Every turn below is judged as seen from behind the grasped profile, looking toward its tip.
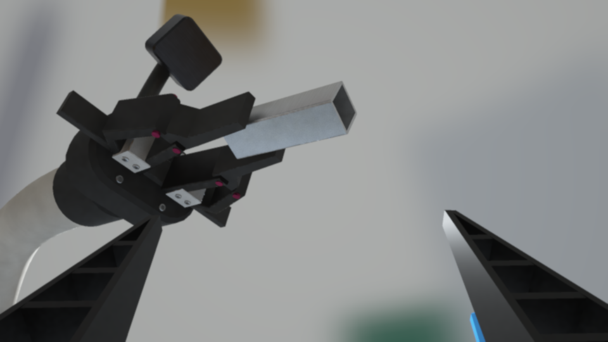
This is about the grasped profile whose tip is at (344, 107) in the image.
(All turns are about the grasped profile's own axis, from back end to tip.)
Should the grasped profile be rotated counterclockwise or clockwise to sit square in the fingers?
Clockwise
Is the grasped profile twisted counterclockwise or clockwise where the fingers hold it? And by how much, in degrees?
Counterclockwise, 17°
